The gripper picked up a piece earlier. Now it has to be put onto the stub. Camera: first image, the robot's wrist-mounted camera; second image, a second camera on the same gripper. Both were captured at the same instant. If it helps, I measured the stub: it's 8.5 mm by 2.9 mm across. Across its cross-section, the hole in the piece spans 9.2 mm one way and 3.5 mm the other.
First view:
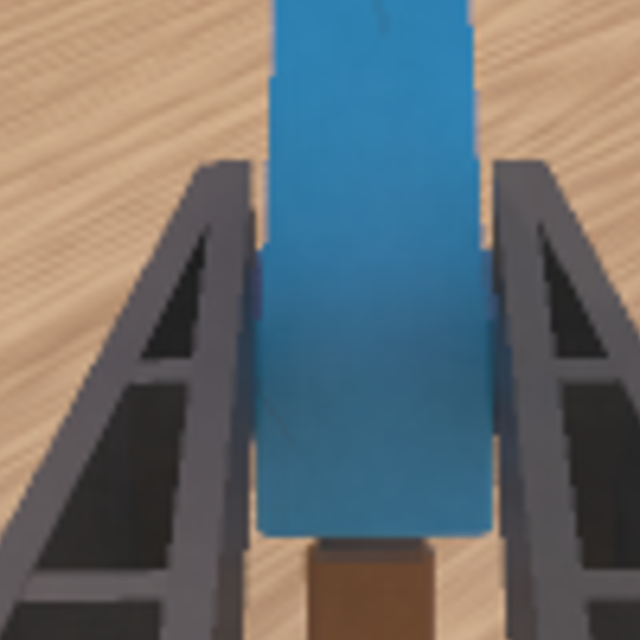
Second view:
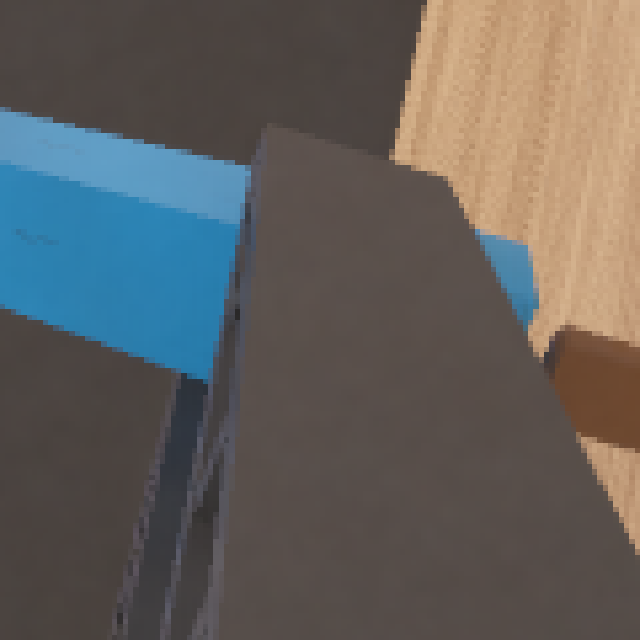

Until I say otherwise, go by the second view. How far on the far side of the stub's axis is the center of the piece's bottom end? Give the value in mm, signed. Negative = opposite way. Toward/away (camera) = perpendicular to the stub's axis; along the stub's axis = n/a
0.0

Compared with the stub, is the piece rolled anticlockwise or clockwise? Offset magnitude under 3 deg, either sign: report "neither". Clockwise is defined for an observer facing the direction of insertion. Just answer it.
neither
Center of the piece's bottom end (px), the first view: [374, 499]
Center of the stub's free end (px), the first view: [370, 543]
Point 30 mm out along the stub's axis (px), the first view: [368, 128]
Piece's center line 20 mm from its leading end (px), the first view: [373, 224]
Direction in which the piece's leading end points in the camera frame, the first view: [0.00, 0.90, 0.44]
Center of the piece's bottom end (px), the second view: [500, 354]
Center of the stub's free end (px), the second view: [540, 370]
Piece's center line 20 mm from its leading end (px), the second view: [249, 279]
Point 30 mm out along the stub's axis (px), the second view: [162, 257]
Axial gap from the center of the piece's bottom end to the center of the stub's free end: 3.3 mm
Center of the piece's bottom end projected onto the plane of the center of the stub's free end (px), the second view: [541, 366]
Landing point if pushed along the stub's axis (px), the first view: [374, 541]
